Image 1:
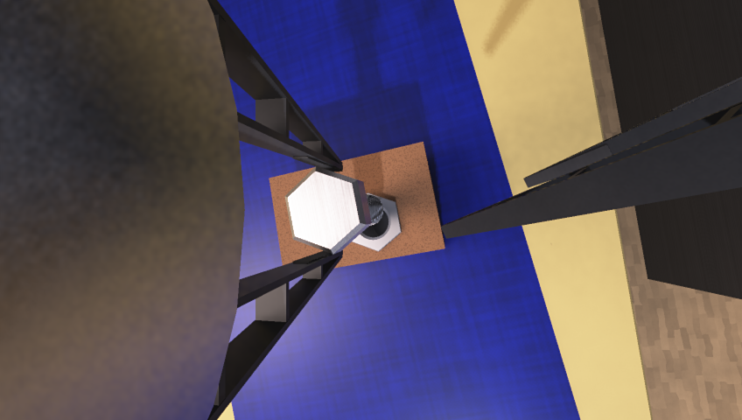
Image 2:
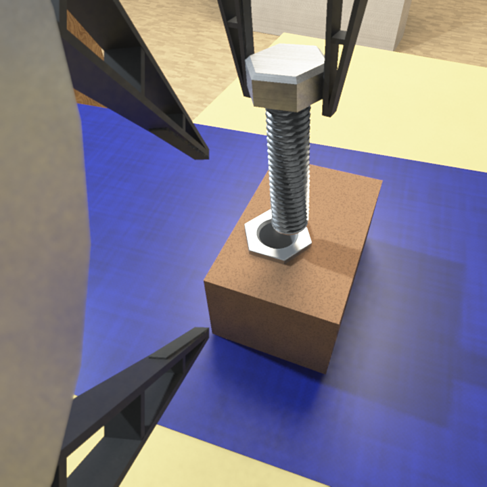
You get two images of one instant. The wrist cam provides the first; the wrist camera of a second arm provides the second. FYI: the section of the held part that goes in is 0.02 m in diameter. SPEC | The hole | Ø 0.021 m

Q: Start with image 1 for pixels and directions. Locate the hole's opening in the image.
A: (372, 221)

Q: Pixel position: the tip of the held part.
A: (368, 210)

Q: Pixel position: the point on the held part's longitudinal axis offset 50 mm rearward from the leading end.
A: (348, 210)

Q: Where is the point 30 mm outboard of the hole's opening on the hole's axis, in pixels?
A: (362, 220)

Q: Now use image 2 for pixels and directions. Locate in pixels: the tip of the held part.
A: (289, 223)

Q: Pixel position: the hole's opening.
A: (277, 233)

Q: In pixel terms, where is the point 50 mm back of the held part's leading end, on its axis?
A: (288, 143)

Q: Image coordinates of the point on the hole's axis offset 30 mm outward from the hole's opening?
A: (279, 193)

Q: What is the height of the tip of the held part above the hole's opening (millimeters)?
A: 11.6 mm

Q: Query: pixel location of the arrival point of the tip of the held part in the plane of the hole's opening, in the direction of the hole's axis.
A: (288, 237)

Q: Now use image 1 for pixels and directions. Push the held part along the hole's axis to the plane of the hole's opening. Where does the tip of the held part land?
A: (372, 211)

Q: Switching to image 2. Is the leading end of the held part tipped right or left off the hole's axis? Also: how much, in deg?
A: Right, 4 deg

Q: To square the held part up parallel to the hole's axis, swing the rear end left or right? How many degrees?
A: Right, 4 deg

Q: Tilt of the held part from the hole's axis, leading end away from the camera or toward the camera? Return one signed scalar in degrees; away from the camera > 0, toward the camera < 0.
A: -1

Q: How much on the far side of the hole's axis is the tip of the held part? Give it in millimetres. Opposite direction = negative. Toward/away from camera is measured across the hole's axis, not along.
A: -3.0

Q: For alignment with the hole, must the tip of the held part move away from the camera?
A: Yes
